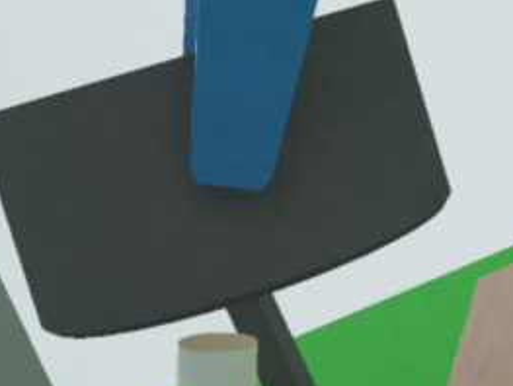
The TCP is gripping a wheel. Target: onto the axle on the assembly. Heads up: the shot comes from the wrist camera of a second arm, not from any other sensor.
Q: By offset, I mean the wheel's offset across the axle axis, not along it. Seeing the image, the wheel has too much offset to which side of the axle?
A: The right
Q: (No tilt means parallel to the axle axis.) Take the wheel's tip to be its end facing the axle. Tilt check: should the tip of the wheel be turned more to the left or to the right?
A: left
